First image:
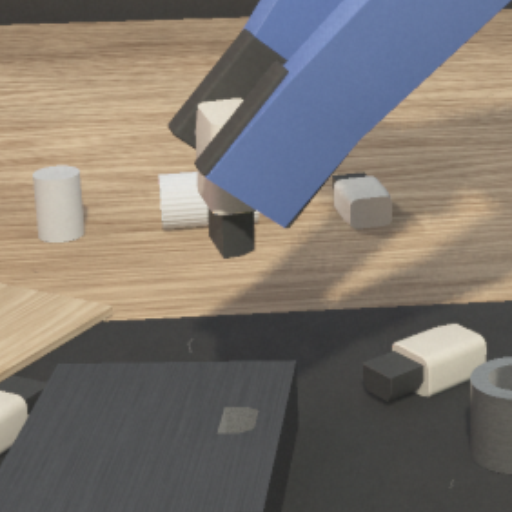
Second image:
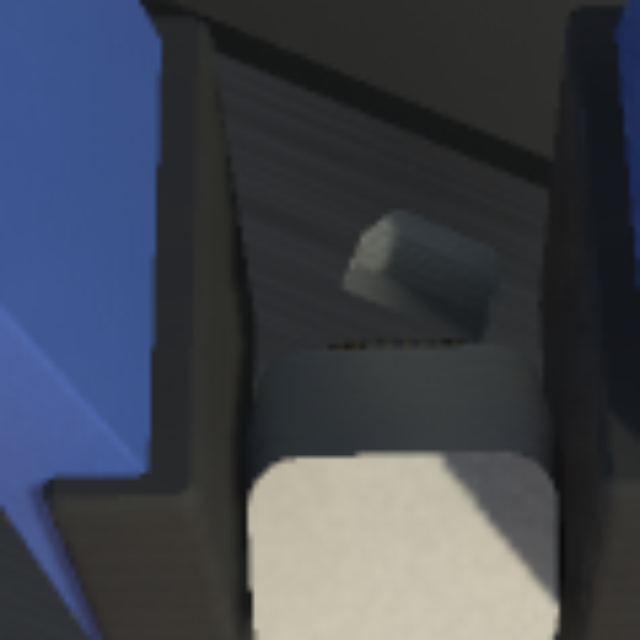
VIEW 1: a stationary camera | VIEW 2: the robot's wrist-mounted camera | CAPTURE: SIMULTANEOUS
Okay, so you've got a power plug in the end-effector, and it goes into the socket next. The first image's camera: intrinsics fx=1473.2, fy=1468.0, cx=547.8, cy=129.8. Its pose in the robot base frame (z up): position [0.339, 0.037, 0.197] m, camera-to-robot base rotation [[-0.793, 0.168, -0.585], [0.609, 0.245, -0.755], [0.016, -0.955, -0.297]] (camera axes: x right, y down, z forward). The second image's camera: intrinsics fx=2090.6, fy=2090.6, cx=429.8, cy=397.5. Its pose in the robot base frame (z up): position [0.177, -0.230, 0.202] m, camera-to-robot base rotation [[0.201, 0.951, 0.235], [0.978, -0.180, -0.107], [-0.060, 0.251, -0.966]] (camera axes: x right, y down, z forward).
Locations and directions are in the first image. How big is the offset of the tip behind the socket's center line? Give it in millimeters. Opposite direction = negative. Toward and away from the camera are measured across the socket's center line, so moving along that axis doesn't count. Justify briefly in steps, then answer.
Tip at (232,245), socket at (238,419)
Gap along the axis ≈ 43.5 mm
Pushed straight in, it lands at (241,420)
Its miss has a component of 1.5 px toward the viewer
Scale that way ≈ 2.06 px/mm
Offset = 1.5 / 2.06 = 0.7 mm
So: -0.7

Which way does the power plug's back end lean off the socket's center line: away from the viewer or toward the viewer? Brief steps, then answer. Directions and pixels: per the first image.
Tip at (232,245)
30 mm back along its center line: (229,120)
If it were straight, that would be at (226,116)
The difference has a component of 3.1 px toward the viewer
At about 1.32 px/mm, that's 3.1 / 1.32 = 2.3 mm
Its back end leans asin(2.3 / 30) = 4° that way, so its tip points away from the viewer
So: toward

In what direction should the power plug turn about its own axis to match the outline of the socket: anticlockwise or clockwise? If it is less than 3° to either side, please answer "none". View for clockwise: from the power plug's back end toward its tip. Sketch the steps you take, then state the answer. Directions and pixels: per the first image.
Across its tip, its midline runs from (216,248) to (249,243)
Matched to the socket, that would run from (215,245) to (250,246)
So it's rolled about 24° anticlockwise
So: clockwise

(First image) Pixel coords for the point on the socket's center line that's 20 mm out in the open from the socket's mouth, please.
(234,341)

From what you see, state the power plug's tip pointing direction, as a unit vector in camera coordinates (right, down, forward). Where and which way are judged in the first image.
[-0.06, 0.93, 0.36]

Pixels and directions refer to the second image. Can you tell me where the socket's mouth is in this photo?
(428,272)

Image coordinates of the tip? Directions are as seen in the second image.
(399,399)

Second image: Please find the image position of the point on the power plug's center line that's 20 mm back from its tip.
(402,491)

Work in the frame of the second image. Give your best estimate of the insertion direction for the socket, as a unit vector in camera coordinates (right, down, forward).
[0.06, -0.25, 0.97]

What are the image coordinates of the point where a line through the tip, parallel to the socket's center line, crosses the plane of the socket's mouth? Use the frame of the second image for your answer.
(438,266)
